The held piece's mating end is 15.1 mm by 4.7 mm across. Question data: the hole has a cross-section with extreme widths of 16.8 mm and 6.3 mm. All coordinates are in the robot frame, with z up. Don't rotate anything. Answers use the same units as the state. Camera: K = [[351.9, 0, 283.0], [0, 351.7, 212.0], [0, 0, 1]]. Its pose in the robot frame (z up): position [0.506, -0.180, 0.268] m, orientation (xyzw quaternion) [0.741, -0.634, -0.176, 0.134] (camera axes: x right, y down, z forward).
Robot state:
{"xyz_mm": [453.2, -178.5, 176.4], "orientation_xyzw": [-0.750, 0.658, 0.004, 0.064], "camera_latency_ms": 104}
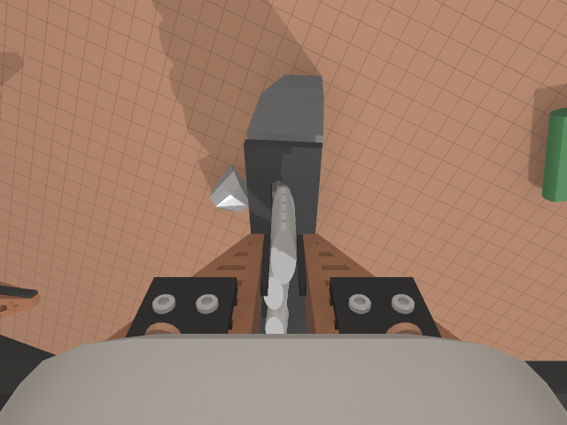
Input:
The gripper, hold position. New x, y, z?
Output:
[453.2, -178.5, 176.4]
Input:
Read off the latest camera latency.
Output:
104 ms
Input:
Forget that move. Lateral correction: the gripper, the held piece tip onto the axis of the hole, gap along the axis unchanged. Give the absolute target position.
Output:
[452.9, -176.9, 176.4]
